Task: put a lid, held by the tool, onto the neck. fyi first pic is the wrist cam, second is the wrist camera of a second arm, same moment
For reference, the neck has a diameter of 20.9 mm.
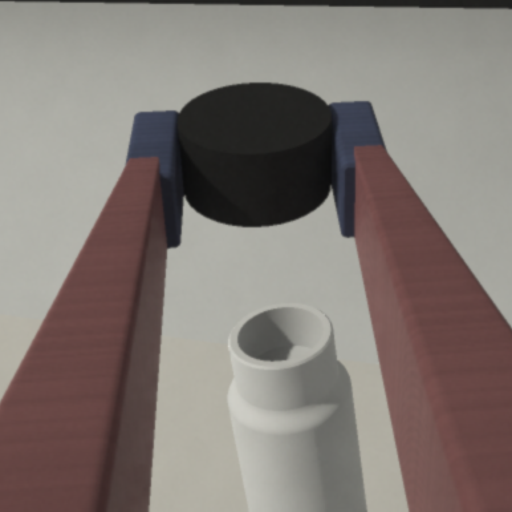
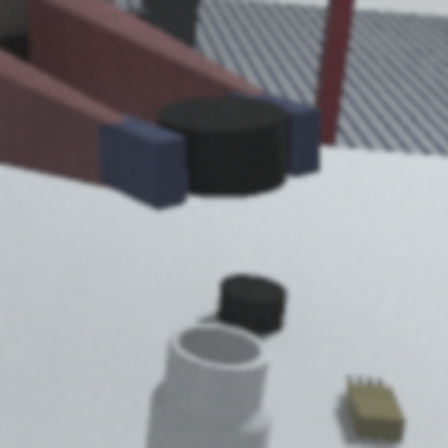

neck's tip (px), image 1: (280, 333)
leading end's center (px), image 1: (257, 186)
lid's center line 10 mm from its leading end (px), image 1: (255, 136)
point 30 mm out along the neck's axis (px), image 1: (258, 199)
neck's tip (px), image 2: (218, 345)
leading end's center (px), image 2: (223, 178)
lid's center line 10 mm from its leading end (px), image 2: (222, 131)
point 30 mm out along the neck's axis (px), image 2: (235, 209)
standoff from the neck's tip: 35 mm
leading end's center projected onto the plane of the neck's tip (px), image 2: (204, 336)
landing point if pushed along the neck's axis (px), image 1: (283, 346)

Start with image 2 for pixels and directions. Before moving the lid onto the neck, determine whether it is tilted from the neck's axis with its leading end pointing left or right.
right

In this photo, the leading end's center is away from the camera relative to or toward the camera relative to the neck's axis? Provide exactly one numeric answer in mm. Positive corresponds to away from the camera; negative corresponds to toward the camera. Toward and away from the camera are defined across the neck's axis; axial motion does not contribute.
3

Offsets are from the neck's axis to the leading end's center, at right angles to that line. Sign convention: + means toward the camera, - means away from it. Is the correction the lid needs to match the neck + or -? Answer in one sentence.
The correction is +.
